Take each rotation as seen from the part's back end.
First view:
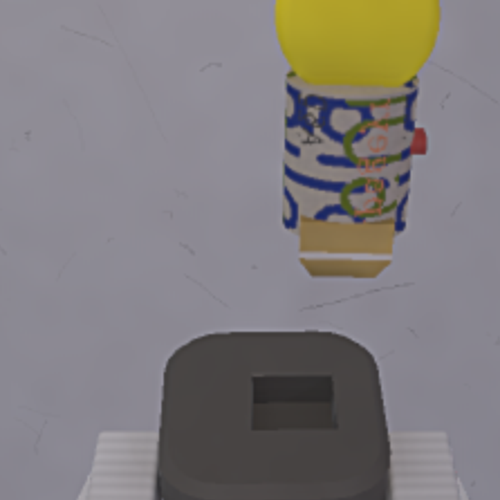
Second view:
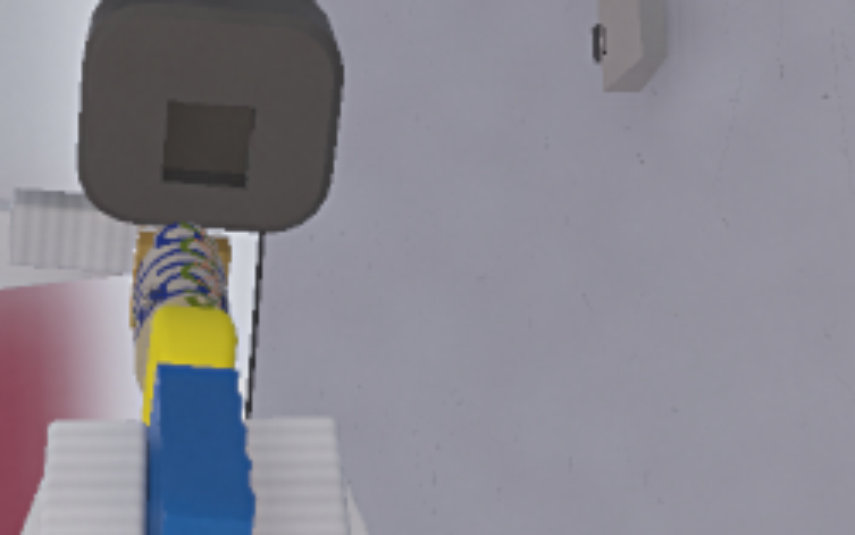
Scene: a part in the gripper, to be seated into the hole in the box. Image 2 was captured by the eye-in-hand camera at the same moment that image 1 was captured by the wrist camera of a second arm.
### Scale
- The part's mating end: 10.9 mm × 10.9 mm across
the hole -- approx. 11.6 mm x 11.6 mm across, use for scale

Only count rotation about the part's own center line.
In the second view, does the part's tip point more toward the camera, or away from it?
Away
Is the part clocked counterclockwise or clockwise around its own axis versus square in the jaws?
Clockwise
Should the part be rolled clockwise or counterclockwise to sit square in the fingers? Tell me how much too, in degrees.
Counterclockwise, 7°
